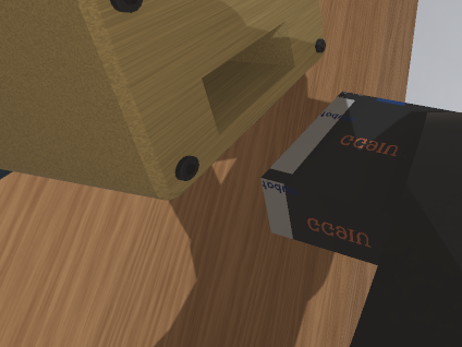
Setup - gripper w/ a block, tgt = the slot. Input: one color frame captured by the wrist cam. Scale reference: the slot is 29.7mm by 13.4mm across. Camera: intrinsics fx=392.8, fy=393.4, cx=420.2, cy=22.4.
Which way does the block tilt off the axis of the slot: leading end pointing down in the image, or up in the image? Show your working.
Leading end at [310, 152]
20 mm back along its center line: [400, 173]
If it were straight, that would be at [402, 165]
The difference has a component of 8.5 px down in the image
At about 5.44 px/mm, that's 8.5 / 5.44 = 1.6 mm
Its back end leans asin(1.6 / 20) = 5° that way, so its leading end points up in the image
So: Up
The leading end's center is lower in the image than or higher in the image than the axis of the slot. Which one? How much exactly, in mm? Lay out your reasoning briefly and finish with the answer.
Leading end at [310, 152], slot at [256, 71]
Gap along the axis ≈ 17.6 mm
Pushed straight in, it lands at [238, 142]
Its miss has a component of 73.5 px down in the image
Scale that way ≈ 4.6 px/mm
Offset = 73.5 / 4.6 = 16.0 mm
So: Lower, 16.0 mm
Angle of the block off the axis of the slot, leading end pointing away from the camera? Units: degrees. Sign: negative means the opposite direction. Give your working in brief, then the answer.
Leading end at [310, 152]
20 mm back along its center line: [400, 173]
If it were straight, that would be at [402, 165]
The difference has a component of 0.6 px toward the camera
At about 1.45 px/mm, that's 0.6 / 1.45 = 0.4 mm
Its back end leans asin(0.4 / 20) = 1° that way, so its leading end points away from the camera
So: +1
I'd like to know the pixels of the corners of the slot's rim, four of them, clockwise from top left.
[201, 78], [286, 20], [295, 66], [219, 135]
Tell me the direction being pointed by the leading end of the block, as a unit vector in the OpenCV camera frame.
[-0.95, -0.11, 0.28]
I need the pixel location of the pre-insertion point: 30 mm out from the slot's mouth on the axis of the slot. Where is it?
[378, 81]
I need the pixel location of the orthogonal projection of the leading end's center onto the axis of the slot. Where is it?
[325, 76]
